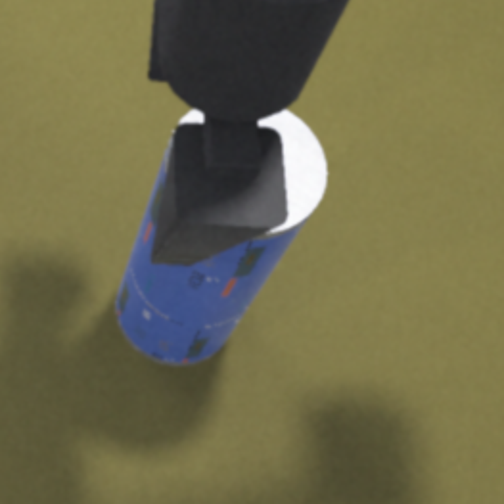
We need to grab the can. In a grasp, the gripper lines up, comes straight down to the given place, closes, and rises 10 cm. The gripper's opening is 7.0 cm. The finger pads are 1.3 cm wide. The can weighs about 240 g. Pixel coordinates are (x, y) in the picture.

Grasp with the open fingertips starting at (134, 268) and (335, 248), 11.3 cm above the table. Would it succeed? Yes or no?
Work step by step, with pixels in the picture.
Way in: clear.
The fingers overlap it by 2.1 cm from their tips.
They meet a corner or a slope.
That's too steep for friction to hold.
Answer: No
